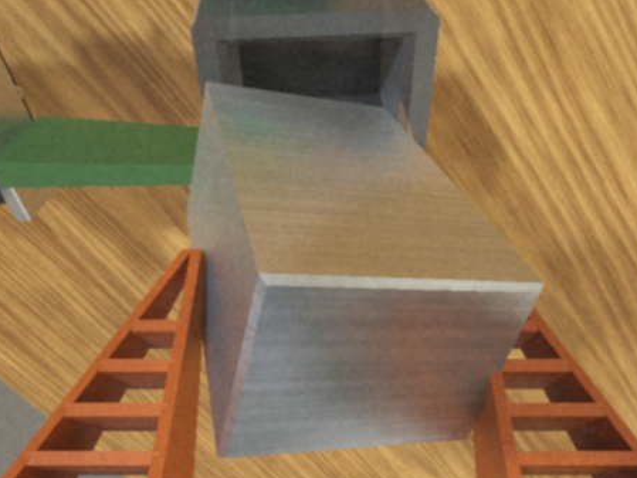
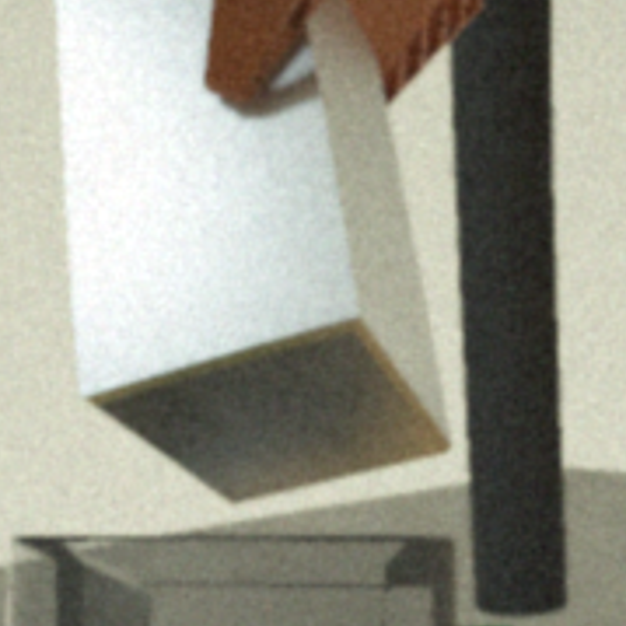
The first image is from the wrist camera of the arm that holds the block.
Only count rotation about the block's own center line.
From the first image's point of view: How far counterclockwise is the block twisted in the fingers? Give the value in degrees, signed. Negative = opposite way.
-14
